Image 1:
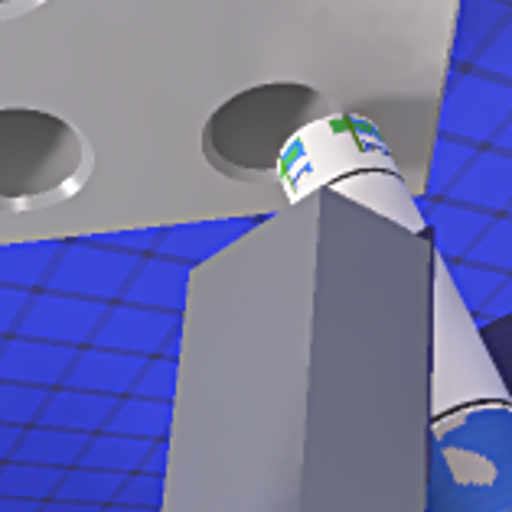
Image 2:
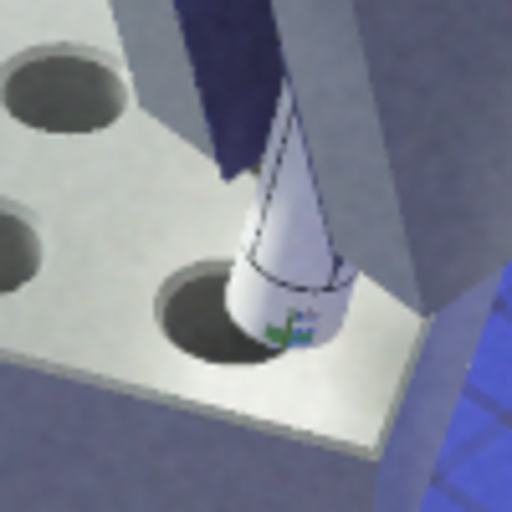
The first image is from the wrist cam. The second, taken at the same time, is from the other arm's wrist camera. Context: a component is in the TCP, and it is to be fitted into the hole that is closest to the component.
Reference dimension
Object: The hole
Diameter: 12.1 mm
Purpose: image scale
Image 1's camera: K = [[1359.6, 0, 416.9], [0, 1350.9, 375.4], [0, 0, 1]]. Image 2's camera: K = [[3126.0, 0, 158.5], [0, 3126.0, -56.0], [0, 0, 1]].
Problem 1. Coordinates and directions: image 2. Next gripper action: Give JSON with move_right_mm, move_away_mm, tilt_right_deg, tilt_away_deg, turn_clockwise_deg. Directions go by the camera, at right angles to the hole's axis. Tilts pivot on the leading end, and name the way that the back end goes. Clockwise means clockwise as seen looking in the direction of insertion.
{"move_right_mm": -4.6, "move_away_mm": 1.6, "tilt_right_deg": -7, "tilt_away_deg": 1, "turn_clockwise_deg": 0}
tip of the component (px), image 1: (328, 151)
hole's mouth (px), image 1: (274, 135)
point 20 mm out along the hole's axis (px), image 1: (315, 300)
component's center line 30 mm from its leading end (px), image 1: (443, 400)
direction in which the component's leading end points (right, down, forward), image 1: [-0.36, -0.80, 0.48]
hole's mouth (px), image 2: (232, 311)
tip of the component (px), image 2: (284, 309)
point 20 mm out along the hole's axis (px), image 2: (247, 137)
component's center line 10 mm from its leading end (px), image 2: (308, 227)
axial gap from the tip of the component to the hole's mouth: 2 mm
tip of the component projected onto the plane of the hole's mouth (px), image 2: (282, 328)
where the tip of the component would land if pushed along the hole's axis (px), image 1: (323, 133)

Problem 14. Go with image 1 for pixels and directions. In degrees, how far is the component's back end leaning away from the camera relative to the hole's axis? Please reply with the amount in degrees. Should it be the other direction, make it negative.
1

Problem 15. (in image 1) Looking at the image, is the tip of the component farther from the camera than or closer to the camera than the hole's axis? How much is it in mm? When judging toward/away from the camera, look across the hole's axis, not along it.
farther, 2 mm
